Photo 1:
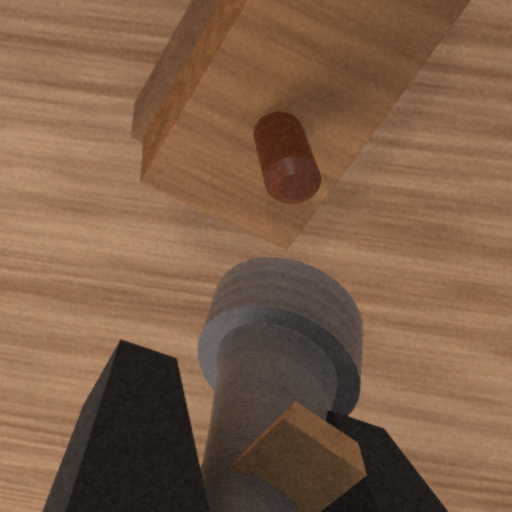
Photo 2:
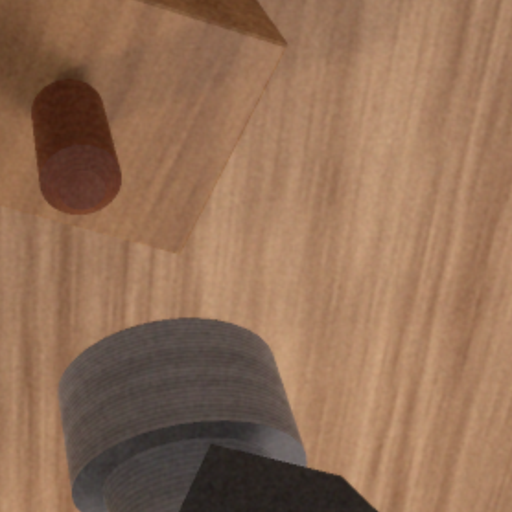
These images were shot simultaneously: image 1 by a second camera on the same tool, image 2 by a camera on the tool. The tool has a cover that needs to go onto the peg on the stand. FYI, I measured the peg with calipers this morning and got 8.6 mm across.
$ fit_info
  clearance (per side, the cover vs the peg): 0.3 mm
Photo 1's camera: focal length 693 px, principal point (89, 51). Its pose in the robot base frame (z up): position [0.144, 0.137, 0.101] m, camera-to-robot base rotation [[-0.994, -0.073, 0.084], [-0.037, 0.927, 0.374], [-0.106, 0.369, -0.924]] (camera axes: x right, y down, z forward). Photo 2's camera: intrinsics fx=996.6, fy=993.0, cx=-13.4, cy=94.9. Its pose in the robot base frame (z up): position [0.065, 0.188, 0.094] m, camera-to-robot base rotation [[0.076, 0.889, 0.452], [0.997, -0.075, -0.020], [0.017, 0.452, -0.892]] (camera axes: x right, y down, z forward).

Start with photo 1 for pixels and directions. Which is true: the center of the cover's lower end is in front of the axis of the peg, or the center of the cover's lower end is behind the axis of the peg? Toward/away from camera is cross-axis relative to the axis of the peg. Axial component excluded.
behind
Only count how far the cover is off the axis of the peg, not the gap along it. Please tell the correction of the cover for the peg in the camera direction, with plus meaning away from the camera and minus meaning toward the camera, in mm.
-2.7 mm
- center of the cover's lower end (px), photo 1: (285, 316)
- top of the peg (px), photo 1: (294, 187)
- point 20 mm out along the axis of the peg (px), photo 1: (321, 274)
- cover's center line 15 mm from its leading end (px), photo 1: (267, 413)
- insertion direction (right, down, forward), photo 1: [0.11, -0.37, 0.92]
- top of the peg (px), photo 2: (82, 190)
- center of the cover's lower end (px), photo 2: (165, 379)
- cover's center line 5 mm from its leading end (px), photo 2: (177, 434)
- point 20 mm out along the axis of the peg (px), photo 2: (106, 317)
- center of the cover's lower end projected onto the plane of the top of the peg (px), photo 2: (125, 222)
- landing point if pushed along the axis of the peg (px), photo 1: (262, 208)
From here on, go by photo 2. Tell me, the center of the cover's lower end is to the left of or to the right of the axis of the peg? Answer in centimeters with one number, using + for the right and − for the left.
0.37
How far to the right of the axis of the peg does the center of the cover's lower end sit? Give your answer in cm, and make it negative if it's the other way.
0.37
